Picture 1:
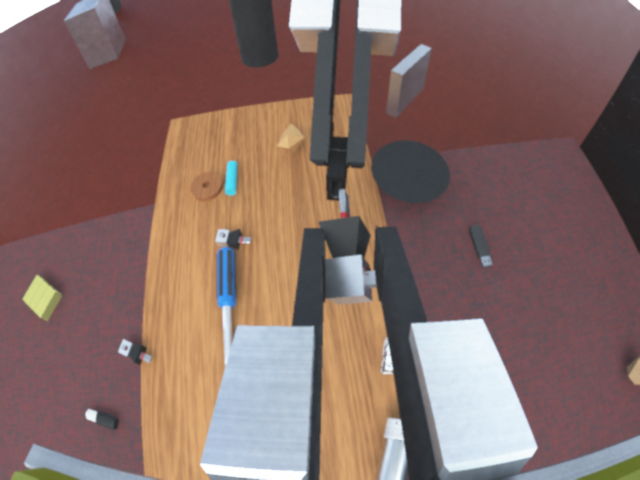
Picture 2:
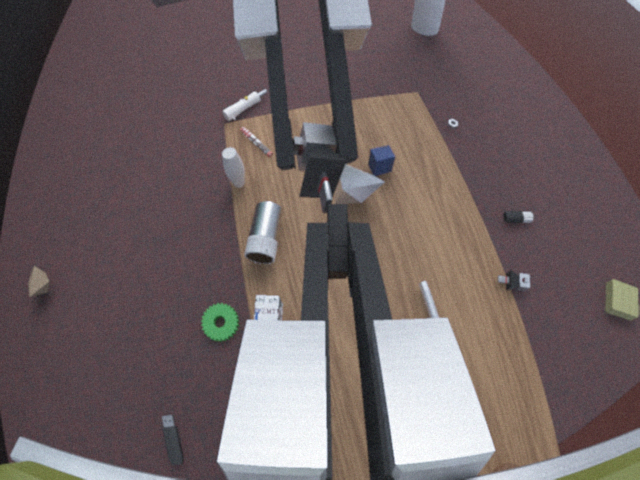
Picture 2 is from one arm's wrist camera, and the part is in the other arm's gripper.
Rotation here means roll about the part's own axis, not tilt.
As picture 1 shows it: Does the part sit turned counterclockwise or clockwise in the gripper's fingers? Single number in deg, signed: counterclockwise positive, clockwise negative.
15.6
